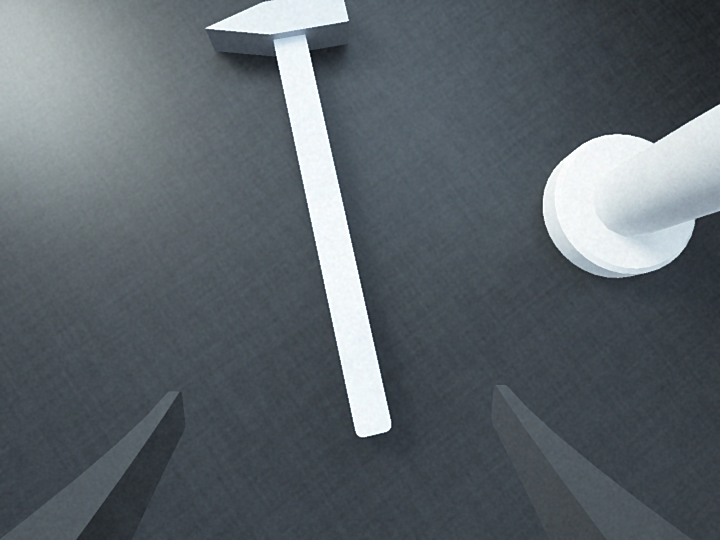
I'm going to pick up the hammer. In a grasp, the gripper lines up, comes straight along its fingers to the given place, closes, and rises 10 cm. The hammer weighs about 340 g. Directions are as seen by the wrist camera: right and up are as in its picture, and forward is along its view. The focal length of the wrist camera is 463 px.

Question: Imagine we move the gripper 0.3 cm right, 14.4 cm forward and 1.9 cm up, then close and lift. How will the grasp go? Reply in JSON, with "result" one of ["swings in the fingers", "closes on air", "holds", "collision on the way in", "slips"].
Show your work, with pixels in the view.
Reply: Open fingertips: (281, 304) and (429, 302)
Their height above the table: 1.3 cm
Way in: clear.
The fingers overlap it by 0.8 cm from their tips.
Width at the pads: 2.3 cm
Once gripped, the pads press on it about 15° from head-on.
Weight: about 340 g
Center of mass: (297, 56)
That's more twist than the pads can resist.
Answer: {"result": "swings in the fingers"}
